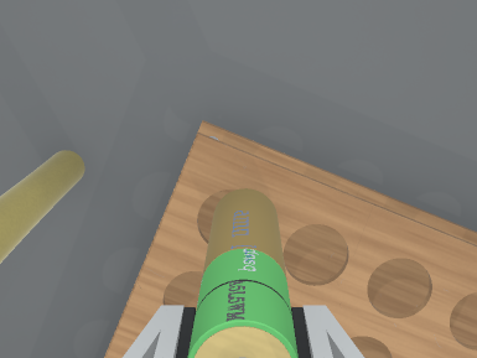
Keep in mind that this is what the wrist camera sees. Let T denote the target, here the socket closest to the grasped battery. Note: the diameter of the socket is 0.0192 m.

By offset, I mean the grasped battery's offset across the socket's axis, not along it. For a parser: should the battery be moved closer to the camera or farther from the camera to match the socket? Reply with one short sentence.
It should be moved farther from the camera.
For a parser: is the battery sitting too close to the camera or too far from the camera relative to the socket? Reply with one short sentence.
It is too close to the camera.
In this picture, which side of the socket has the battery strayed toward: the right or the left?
It has strayed toward the right.
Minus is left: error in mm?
4 mm
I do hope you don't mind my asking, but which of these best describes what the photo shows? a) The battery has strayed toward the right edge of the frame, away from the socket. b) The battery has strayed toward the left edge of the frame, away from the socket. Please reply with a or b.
a
